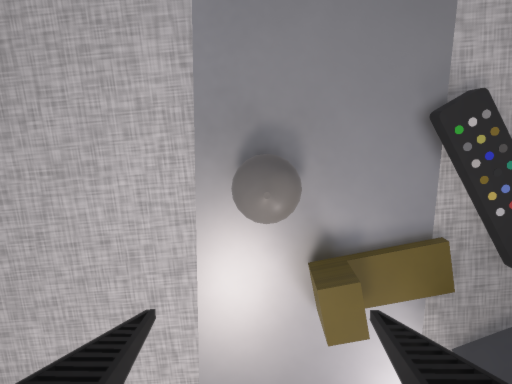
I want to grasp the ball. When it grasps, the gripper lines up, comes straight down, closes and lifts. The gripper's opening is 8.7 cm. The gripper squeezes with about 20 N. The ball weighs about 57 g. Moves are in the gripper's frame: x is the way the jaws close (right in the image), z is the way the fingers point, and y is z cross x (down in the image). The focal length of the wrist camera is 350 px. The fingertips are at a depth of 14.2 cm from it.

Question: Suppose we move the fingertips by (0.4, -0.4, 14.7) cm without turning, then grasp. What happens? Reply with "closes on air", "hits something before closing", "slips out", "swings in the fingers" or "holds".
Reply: slips out
